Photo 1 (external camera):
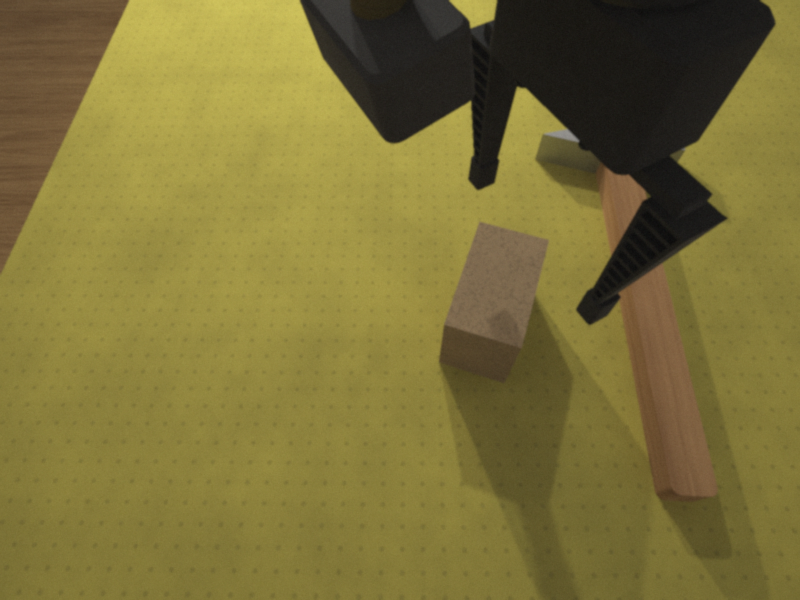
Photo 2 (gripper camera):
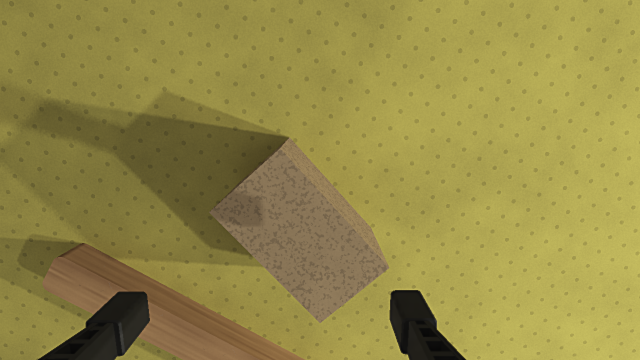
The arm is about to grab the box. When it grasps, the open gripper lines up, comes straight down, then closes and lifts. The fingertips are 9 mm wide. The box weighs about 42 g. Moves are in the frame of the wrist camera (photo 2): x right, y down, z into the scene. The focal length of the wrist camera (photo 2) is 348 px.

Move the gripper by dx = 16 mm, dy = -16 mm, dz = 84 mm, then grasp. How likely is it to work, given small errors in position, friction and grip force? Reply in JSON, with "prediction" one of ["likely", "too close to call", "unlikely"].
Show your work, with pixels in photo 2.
Open fingertips: (250, 224) and (388, 224)
Their height above the table: 13 mm
Way in: clear.
The fingers overlap it by 41 mm from their tips.
Width at the pads: 63 mm
Once gripped, the pads press on it about 20° from head-on.
Weight: about 42 g
Center of mass: (303, 221), 9 mm horizontally from the middle of where it's gripped
The pads can hold that.
Answer: {"prediction": "likely"}

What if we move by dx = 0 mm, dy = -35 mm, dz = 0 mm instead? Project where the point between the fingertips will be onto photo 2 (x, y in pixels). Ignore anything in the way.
(269, 197)

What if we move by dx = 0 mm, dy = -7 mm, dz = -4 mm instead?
(268, 289)
